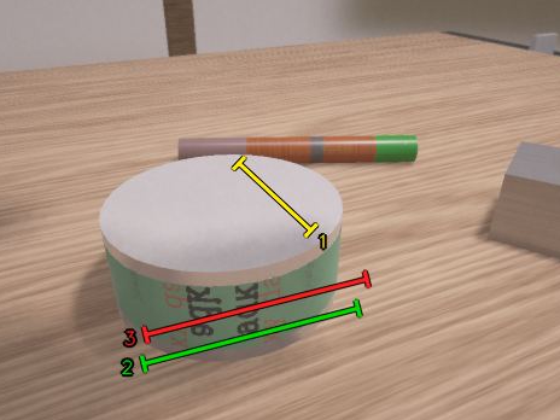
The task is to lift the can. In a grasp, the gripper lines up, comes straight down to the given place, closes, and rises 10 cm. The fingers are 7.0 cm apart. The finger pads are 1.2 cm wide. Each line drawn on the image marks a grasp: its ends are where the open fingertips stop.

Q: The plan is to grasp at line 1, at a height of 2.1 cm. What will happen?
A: A finger hits the can on the way in.
